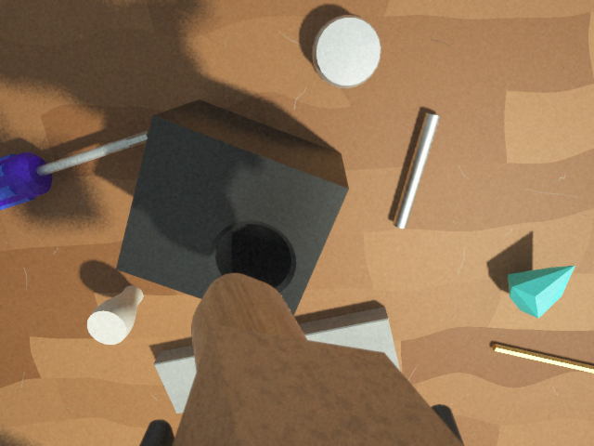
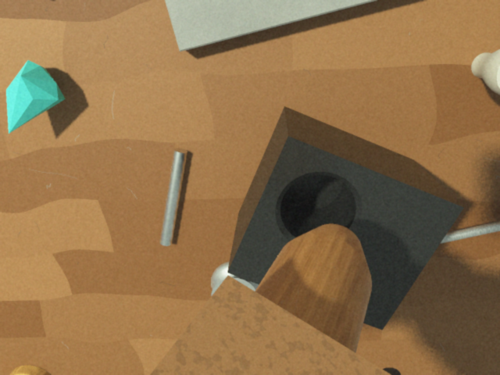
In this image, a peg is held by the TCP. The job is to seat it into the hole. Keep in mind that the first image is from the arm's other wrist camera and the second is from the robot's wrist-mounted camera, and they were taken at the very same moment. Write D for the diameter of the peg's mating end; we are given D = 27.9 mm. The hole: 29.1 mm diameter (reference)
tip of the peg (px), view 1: (232, 297)
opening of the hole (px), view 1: (252, 261)
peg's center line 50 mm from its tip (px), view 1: (268, 403)
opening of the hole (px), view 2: (318, 212)
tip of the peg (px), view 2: (334, 247)
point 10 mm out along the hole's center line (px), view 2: (321, 224)
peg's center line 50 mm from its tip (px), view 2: (284, 362)
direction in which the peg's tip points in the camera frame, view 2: [0.39, -0.38, 0.83]
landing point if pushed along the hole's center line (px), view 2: (325, 213)
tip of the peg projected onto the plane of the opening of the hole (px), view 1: (245, 261)

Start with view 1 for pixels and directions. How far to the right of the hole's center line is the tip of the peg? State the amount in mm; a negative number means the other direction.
-2.5

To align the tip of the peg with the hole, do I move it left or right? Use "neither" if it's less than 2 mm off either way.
right

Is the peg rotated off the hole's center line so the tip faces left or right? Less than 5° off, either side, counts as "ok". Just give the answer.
left

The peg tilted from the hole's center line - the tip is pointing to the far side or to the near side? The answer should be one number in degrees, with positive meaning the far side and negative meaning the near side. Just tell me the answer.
10

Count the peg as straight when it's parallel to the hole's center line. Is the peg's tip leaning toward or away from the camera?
It's leaning away from the camera.
